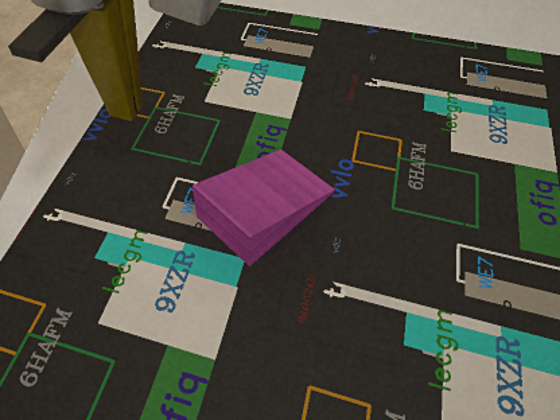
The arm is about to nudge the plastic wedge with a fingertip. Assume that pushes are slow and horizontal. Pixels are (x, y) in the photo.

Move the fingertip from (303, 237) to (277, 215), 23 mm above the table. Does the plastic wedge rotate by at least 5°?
No.
